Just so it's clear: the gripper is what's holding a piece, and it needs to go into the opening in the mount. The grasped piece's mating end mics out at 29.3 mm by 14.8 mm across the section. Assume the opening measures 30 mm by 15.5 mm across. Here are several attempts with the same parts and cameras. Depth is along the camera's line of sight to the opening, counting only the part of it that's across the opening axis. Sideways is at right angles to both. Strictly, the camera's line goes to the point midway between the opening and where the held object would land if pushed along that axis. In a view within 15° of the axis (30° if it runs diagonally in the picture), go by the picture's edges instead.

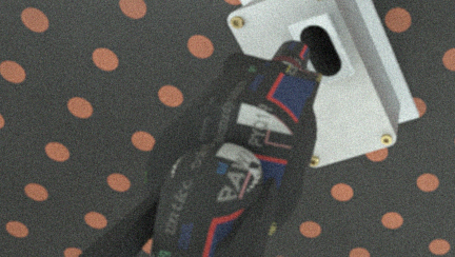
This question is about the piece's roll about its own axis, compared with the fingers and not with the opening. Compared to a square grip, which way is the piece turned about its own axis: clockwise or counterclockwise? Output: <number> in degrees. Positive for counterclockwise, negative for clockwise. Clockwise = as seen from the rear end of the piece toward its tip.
-20
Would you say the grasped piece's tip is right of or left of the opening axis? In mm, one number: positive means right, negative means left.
-7.8
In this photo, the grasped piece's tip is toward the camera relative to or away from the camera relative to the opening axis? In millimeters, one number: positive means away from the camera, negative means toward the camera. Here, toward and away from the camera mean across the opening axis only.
11.2
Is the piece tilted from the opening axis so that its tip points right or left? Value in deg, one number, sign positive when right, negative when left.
-6
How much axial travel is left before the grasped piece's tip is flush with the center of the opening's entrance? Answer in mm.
7.2 mm

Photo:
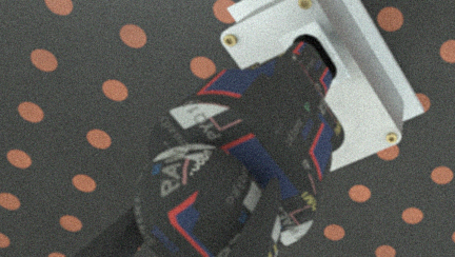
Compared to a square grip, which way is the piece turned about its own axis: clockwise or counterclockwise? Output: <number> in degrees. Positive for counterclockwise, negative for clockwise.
26
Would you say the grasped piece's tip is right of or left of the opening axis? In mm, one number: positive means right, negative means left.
0.1
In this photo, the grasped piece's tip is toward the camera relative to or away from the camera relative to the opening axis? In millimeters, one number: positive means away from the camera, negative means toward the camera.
0.0
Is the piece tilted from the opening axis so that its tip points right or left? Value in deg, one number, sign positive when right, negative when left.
0
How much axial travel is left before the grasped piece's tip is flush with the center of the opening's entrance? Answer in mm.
7.6 mm

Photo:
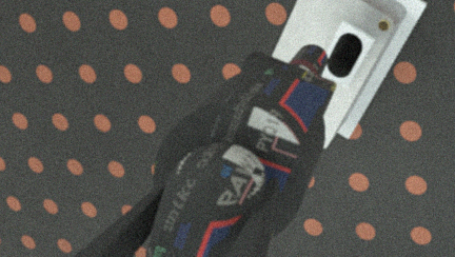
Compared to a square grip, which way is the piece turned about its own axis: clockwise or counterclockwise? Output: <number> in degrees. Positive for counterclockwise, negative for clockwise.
-25
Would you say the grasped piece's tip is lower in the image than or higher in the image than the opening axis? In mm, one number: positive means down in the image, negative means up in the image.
-7.3
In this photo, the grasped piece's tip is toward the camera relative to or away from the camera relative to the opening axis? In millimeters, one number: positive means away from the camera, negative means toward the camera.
2.6
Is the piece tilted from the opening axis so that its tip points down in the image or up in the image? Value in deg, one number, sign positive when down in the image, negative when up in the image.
-10
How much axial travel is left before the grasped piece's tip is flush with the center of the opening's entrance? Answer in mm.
28.1 mm

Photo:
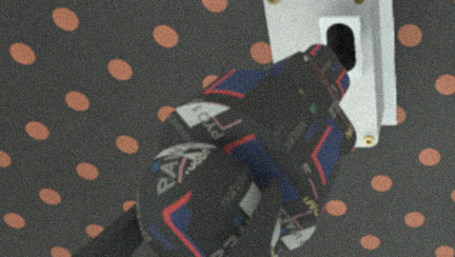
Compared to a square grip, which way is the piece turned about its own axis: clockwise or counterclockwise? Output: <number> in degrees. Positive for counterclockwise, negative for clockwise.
29
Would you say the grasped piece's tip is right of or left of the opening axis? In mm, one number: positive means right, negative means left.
-0.6
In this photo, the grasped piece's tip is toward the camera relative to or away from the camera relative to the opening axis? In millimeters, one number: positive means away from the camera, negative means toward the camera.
2.5
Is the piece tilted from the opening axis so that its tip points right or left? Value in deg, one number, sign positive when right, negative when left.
5
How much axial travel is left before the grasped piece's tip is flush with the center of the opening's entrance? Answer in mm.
18.4 mm

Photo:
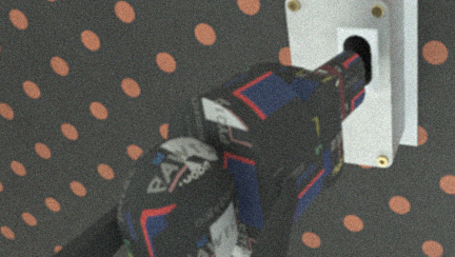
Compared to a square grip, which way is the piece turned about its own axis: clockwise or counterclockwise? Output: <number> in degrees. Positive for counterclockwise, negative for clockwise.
0
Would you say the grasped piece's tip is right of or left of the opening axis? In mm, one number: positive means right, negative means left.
2.9
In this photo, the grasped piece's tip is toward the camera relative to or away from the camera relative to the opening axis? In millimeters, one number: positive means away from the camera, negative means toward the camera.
0.2
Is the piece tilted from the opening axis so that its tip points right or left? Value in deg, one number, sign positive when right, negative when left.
9
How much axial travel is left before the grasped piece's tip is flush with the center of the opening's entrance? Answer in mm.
13.3 mm

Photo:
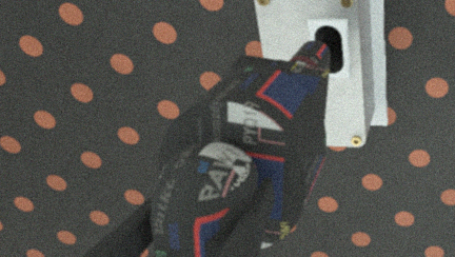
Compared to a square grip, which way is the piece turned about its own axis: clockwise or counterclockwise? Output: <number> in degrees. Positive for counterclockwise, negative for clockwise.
-10
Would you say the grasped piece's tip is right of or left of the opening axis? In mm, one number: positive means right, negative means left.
-1.3
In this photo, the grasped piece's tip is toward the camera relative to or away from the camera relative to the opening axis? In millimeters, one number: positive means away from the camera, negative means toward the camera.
-1.6
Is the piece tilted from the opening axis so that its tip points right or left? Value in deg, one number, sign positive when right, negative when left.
0
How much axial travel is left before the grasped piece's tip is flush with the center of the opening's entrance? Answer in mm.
21.2 mm

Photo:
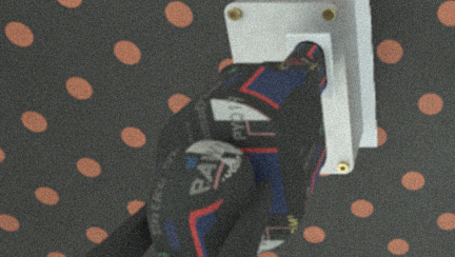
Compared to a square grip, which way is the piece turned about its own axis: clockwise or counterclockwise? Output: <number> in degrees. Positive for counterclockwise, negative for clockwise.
0
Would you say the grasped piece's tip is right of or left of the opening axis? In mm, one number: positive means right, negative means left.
0.0
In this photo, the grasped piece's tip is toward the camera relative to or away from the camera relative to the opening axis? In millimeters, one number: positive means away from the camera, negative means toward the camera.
0.0
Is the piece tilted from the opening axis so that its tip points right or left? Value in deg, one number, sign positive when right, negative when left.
0
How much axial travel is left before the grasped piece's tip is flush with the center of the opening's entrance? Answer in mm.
0.3 mm

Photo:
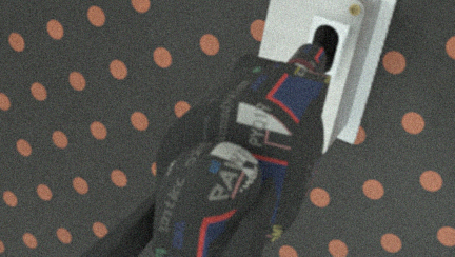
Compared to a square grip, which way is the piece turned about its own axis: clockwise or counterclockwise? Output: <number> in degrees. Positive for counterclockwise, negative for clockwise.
-17
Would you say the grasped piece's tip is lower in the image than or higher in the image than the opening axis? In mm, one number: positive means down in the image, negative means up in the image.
4.3
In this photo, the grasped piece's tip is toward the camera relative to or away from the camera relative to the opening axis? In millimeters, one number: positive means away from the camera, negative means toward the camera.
-3.5
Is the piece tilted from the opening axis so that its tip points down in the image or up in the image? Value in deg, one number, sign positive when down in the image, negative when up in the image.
-12
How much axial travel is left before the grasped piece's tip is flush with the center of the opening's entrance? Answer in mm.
25.7 mm
